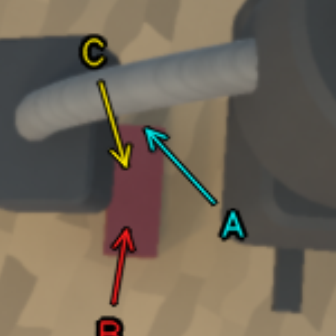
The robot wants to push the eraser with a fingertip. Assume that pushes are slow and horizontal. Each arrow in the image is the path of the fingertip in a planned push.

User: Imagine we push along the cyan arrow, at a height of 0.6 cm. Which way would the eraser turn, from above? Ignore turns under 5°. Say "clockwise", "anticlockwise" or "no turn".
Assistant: anticlockwise
